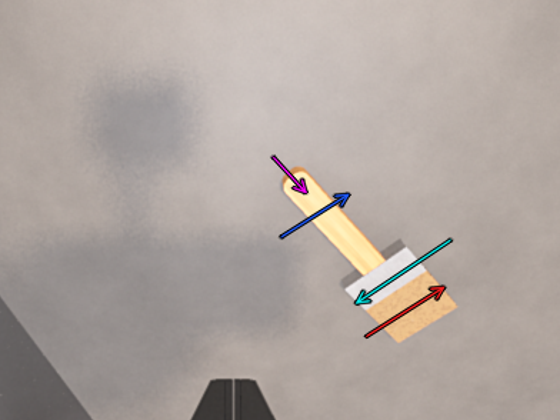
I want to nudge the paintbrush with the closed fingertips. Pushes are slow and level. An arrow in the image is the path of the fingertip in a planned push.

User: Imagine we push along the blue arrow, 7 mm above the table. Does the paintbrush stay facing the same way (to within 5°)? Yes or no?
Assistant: No

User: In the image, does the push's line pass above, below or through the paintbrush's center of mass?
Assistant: Above it

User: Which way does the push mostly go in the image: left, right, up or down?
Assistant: right
